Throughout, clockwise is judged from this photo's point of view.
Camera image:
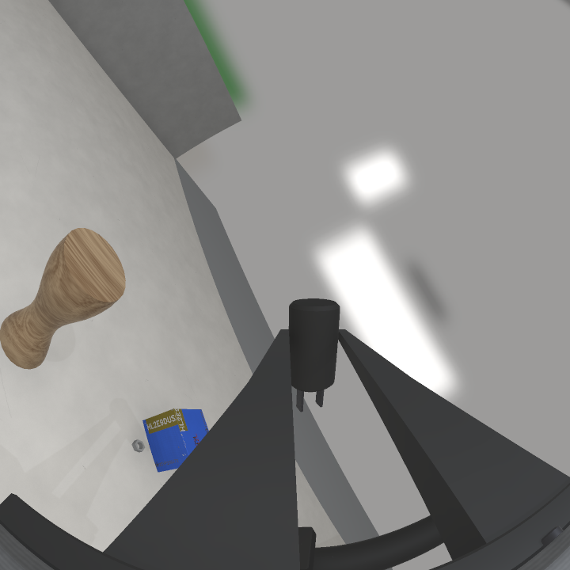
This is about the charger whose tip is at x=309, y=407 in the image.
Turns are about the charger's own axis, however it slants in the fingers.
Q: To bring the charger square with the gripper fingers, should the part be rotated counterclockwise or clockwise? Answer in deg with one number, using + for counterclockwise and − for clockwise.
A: -21

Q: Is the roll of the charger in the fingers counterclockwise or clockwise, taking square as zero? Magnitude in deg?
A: Counterclockwise, 21°
